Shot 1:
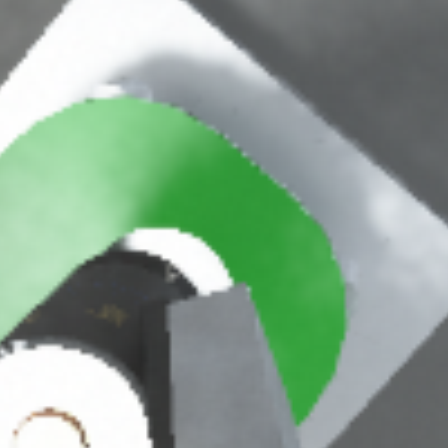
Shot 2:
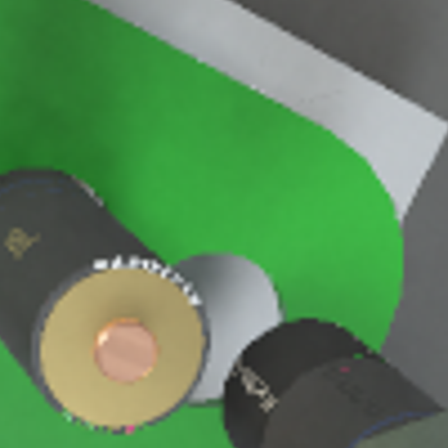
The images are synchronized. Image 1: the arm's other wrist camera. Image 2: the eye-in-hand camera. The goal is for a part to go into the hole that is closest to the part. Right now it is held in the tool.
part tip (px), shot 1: (128,327)
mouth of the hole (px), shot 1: (157,304)
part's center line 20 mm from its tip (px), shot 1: (103,365)
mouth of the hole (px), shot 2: (211,331)
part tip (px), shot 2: (299,397)
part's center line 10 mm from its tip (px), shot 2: (342,437)
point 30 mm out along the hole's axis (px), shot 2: (323,437)
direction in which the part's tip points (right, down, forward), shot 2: [-0.43, -0.41, 0.81]
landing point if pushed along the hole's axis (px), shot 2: (220,325)
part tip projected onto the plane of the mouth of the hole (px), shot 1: (154,293)

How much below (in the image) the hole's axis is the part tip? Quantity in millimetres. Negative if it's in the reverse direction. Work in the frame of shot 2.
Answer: -0.5

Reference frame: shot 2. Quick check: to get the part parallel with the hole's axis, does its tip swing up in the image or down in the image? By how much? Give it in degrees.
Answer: 1° down

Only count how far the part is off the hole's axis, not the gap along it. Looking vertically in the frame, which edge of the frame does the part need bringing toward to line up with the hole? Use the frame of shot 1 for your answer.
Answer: The bottom edge

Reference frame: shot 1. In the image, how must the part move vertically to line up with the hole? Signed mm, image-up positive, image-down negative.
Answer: -1.1 mm
